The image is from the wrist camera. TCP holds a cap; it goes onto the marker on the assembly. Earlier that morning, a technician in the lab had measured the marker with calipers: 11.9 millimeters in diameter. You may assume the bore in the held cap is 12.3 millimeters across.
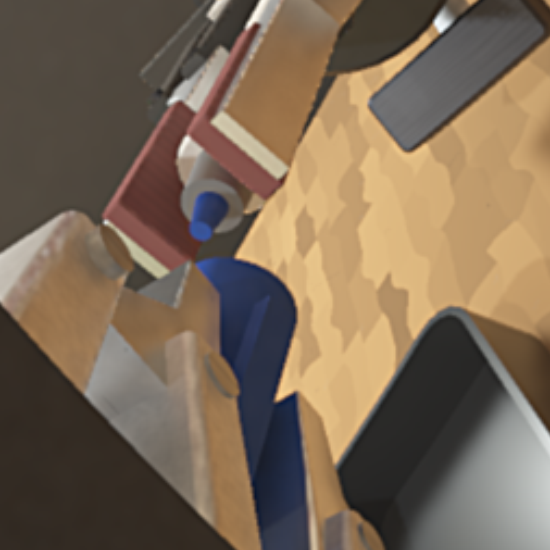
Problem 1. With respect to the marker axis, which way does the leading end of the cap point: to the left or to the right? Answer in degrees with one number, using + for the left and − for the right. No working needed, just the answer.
0.0
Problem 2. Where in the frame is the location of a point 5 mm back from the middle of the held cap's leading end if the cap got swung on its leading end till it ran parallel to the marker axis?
[227, 331]
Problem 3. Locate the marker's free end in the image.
[200, 231]
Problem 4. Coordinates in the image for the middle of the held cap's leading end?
[236, 305]
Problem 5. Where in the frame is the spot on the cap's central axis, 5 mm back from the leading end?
[227, 331]
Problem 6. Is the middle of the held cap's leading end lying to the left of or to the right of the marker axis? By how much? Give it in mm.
Right, 8.7 mm
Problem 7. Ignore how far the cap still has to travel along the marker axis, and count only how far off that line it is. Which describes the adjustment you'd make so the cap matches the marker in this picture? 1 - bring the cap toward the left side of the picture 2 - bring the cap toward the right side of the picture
1
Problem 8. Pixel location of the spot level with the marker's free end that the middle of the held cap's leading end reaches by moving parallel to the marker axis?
[278, 186]
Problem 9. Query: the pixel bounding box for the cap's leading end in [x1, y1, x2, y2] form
[176, 255, 298, 351]
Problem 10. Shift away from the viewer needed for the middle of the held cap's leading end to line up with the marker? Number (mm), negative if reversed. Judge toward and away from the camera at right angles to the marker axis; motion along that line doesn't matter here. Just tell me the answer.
13.7
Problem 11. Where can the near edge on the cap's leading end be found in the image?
[256, 261]
